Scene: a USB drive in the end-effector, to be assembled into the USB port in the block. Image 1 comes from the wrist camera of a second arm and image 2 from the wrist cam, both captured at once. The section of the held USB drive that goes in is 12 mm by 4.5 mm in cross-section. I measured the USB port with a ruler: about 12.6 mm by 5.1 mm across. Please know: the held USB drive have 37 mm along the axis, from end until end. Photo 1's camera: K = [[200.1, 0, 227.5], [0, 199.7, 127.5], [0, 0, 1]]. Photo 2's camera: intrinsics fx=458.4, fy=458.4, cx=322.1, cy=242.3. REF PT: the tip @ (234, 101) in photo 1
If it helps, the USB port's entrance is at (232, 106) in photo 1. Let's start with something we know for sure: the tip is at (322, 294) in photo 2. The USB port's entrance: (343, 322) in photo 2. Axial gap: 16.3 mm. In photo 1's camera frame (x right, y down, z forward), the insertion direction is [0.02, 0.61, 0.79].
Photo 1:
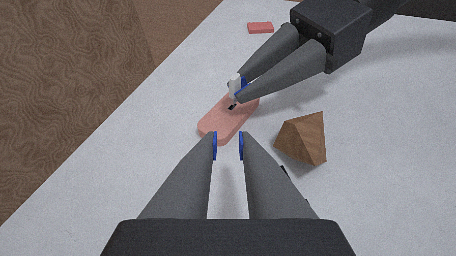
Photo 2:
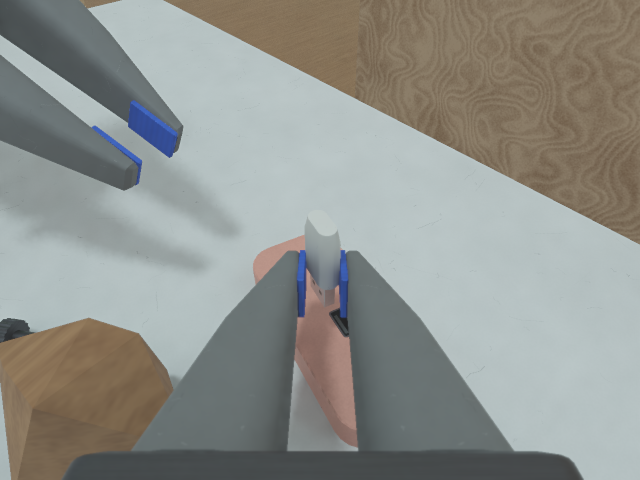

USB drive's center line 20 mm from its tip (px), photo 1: (234, 89)
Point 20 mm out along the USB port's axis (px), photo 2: (344, 291)
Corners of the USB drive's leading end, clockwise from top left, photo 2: (310, 285), (320, 281), (334, 303), (324, 308)
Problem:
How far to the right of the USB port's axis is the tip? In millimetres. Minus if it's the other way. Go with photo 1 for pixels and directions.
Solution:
2.8
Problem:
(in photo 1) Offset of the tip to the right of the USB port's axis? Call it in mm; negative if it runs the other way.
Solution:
2.8
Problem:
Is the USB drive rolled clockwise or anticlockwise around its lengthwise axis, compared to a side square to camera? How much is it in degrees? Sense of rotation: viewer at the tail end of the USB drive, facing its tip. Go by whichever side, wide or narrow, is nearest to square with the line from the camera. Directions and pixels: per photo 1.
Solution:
Can't tell exactly from this view: somewhere between 62 degrees clockwise and 27 degrees clockwise. A closer look or another angle would help.
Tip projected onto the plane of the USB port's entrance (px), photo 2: (322, 319)
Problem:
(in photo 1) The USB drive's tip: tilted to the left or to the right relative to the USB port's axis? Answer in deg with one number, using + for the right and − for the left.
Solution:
0
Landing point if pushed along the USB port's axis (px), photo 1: (234, 111)
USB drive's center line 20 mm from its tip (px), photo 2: (322, 258)
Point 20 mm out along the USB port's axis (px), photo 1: (232, 94)
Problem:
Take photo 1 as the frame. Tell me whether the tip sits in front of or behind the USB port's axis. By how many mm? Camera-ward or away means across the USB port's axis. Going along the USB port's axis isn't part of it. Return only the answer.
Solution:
8.0 mm in front
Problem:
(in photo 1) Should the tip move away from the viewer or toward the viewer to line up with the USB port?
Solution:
Away
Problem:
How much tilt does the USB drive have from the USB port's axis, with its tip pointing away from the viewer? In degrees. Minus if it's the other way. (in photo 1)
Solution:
0
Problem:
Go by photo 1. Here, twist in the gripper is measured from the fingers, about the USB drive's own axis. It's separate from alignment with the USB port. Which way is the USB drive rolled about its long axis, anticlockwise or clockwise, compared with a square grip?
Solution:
Anticlockwise
